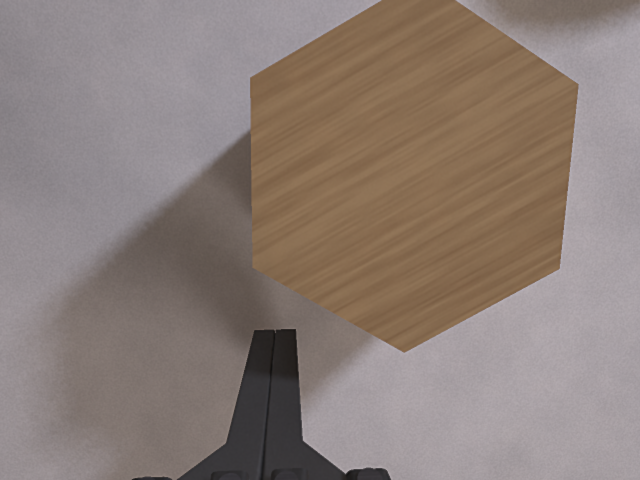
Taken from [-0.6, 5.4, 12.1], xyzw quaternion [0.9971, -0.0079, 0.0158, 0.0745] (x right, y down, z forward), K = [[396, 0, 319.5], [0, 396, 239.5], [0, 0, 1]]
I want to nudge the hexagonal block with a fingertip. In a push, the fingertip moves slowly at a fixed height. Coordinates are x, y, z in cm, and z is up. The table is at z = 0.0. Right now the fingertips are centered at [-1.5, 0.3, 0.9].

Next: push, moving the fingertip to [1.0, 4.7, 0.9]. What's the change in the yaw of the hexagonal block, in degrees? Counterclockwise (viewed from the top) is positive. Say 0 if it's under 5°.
0

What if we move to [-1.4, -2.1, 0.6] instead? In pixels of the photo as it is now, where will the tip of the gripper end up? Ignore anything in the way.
[283, 423]
